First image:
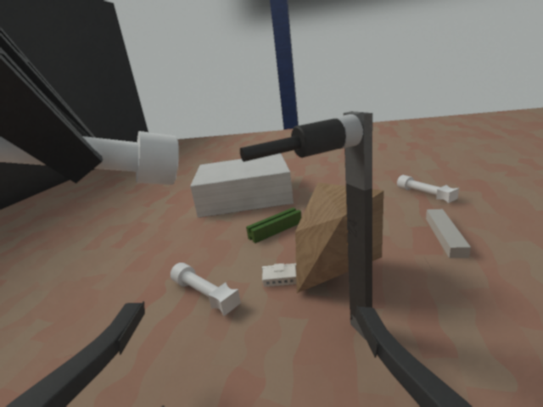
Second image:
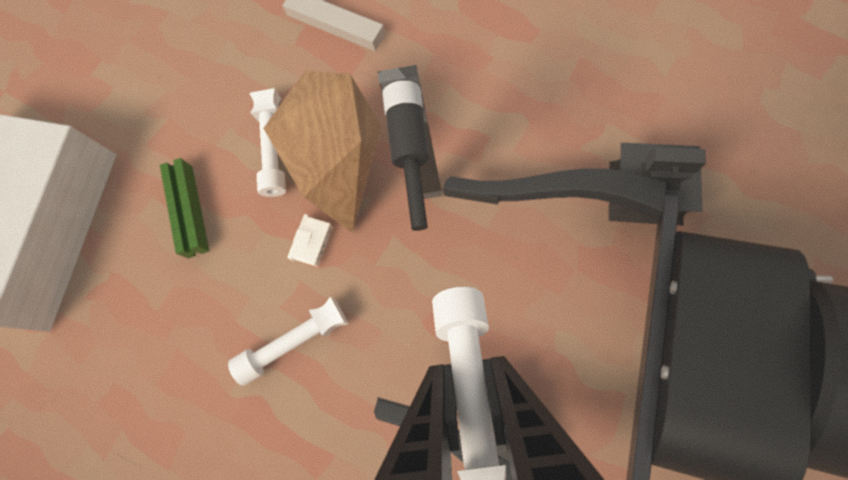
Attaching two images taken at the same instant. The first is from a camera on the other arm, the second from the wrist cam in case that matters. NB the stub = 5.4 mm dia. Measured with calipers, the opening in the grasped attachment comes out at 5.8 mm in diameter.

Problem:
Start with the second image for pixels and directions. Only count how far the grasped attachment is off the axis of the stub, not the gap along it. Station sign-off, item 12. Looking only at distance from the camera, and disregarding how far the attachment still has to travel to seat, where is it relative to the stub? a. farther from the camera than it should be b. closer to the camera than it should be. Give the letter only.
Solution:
b
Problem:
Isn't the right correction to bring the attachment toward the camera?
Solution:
No
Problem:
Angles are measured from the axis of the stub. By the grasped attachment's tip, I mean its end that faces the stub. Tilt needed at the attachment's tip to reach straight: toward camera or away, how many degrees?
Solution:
Toward, 18°
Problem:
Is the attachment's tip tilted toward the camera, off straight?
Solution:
No.
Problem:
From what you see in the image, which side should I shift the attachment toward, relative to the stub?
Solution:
The left
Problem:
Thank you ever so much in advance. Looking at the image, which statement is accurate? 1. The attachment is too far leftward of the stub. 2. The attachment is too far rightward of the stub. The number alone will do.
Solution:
2
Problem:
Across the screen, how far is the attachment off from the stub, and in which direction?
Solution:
8.6 mm to the right
